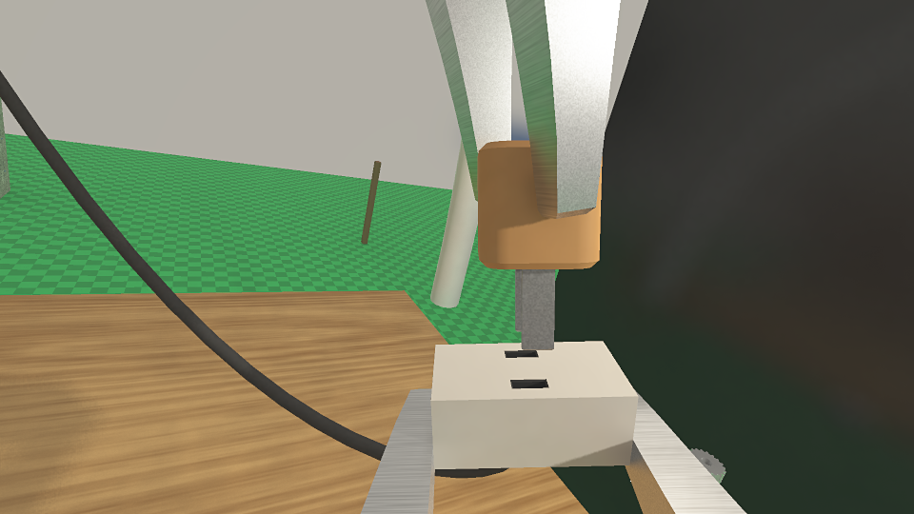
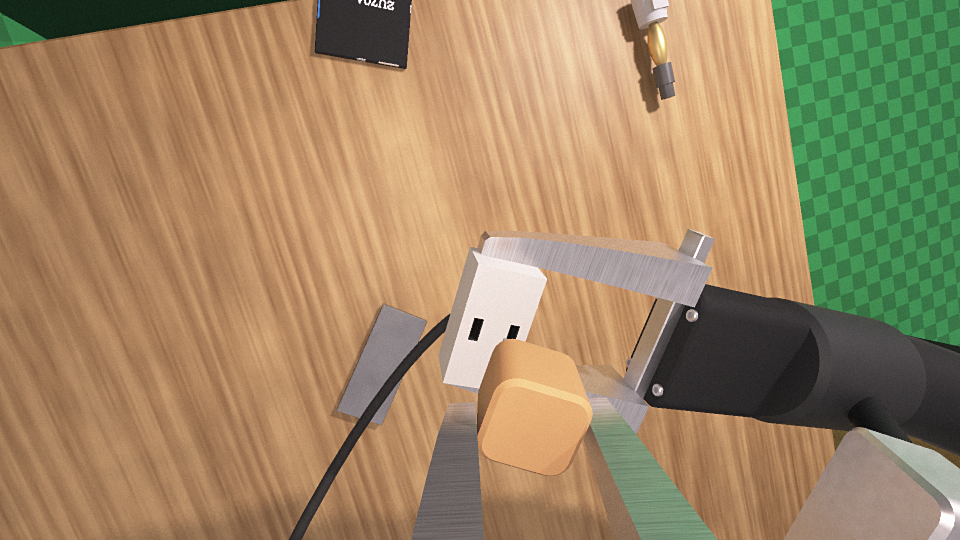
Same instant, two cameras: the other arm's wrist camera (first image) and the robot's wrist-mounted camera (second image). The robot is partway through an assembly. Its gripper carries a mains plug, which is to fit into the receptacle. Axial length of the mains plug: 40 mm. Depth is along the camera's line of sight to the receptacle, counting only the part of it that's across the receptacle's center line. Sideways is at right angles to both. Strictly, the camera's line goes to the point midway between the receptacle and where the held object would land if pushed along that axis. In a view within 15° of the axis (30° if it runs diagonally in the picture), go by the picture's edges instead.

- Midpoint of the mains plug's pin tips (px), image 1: (532, 339)
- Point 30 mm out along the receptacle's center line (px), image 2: (515, 384)
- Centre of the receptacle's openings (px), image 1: (525, 368)
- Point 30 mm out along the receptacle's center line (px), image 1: (528, 246)
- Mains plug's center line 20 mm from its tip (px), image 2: (527, 386)
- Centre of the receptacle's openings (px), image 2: (494, 332)
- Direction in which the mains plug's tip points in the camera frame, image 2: [0.02, -0.28, 0.96]
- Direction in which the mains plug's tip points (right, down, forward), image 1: [0.01, 0.99, 0.13]

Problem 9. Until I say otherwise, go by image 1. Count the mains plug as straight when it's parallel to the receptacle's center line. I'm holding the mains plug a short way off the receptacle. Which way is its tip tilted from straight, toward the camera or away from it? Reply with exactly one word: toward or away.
toward

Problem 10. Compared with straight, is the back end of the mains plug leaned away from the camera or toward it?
Away from the camera

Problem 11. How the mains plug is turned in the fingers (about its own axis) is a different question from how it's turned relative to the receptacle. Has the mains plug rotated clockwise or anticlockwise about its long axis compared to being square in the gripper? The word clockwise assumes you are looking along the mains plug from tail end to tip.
Clockwise

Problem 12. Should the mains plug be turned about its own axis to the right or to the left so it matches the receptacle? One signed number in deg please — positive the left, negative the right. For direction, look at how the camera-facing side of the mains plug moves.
-2

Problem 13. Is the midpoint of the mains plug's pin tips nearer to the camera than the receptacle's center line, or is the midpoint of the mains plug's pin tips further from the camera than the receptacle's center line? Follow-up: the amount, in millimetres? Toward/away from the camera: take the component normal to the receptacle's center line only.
7 mm nearer

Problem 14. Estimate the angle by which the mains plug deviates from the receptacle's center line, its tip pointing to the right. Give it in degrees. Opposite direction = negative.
1

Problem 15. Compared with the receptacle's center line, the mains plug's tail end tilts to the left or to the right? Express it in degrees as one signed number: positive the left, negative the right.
1
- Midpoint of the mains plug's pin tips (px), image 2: (521, 352)

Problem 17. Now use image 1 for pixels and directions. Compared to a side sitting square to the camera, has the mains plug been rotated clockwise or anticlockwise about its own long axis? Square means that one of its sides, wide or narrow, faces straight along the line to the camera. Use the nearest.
Anticlockwise
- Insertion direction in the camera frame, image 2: [-0.17, -0.34, 0.93]
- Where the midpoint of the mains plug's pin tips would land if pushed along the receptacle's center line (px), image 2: (513, 335)
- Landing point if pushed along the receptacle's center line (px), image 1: (531, 385)

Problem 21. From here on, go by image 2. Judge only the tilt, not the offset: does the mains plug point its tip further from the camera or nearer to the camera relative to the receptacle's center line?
Further

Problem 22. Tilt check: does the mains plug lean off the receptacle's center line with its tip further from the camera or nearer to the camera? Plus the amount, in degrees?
8° further
